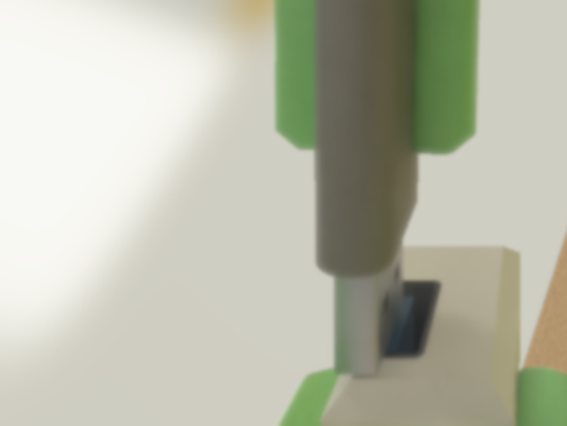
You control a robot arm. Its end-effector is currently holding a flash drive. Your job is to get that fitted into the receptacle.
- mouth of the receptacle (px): (407, 316)
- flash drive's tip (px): (371, 334)
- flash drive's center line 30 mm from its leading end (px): (372, 69)
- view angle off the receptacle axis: 55.9°
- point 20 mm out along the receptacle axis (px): (404, 148)

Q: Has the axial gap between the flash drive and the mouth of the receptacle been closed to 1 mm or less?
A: yes
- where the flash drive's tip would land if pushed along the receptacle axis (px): (371, 337)

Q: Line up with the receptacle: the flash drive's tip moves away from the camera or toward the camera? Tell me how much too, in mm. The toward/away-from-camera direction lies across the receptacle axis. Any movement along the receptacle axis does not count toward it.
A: away, 3 mm

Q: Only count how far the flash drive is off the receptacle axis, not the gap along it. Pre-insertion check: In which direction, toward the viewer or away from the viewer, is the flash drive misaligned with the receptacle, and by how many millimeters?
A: Toward the viewer, 3 mm

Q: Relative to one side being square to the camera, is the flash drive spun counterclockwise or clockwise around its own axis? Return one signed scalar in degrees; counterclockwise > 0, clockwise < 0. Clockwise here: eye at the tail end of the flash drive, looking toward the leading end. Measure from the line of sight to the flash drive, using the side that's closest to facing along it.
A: -14.9

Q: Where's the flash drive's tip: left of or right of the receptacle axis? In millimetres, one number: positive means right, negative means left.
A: -4

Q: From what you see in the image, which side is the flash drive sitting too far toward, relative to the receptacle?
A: The left

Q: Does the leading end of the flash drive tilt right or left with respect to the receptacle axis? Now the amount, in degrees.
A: left, 1.4°

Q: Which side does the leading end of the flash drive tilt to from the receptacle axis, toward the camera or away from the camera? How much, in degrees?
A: away, 1.8°

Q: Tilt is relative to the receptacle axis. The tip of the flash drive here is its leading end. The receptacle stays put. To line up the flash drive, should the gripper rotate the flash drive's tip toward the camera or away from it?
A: Rotate the tip 1.8° toward the camera.
